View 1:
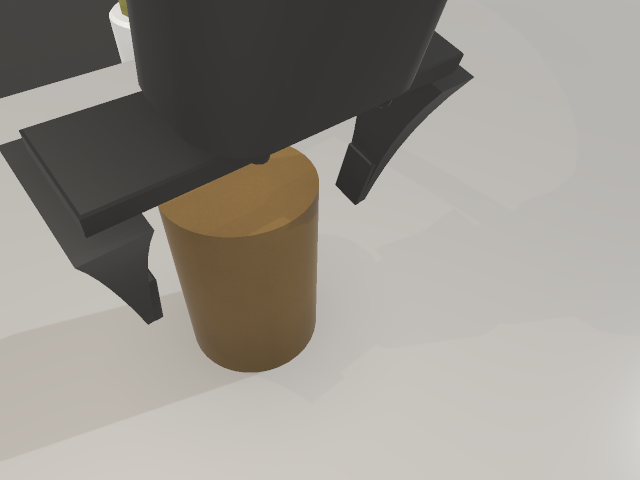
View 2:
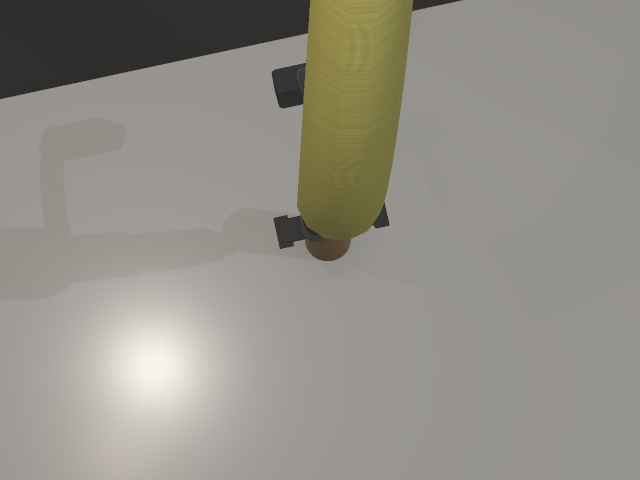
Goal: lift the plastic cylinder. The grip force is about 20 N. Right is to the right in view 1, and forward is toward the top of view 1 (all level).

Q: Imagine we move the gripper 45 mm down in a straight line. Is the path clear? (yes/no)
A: no
